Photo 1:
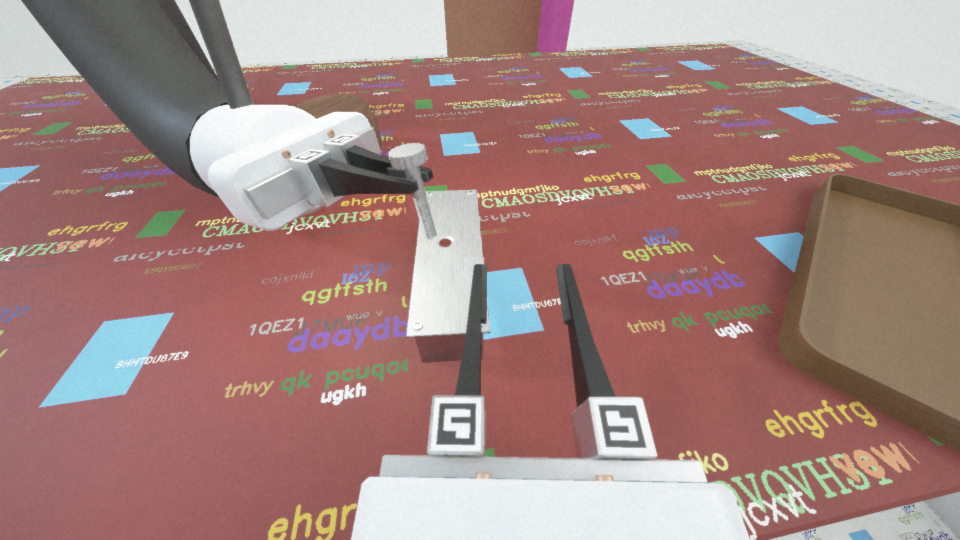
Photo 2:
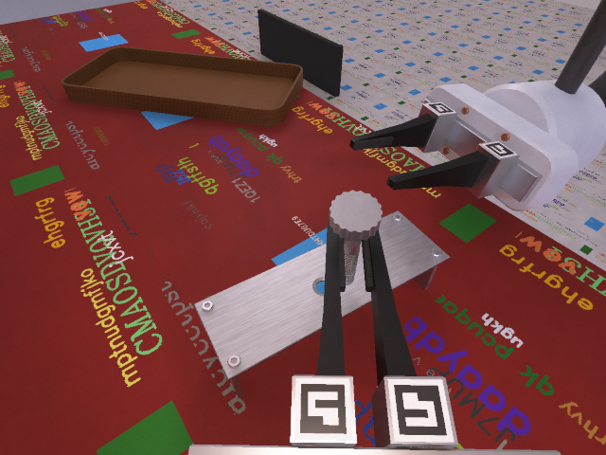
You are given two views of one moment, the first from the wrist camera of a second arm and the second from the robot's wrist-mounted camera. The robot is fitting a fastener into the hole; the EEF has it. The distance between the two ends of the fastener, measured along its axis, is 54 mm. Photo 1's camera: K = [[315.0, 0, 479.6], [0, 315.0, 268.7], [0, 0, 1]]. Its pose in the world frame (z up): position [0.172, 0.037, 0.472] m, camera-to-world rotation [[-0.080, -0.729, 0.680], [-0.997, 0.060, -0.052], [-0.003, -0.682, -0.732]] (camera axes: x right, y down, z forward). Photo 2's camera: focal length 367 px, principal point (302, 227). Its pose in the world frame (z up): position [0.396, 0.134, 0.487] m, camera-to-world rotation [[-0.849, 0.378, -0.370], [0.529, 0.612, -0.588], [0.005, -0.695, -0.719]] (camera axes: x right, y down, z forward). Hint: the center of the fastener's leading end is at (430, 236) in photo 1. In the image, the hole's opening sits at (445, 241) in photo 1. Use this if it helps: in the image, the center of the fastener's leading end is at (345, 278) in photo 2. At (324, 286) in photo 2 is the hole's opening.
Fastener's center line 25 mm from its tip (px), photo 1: (420, 200)
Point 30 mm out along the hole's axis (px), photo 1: (441, 204)
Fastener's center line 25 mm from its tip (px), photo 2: (349, 251)
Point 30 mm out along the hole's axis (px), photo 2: (327, 247)
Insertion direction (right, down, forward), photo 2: [0.00, 0.69, 0.72]
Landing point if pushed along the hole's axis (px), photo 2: (343, 291)
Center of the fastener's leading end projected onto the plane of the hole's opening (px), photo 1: (433, 249)

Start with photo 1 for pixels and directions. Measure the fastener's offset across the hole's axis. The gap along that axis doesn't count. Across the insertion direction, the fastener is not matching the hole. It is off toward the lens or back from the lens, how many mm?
Toward the lens, 5.9 mm.

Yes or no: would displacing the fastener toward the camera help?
No

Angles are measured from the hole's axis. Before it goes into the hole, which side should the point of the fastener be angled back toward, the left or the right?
It should be angled back toward the left.

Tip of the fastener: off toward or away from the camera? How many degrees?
Toward, 7.2°

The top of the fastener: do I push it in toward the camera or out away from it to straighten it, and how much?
In toward the camera, 7.2 degrees
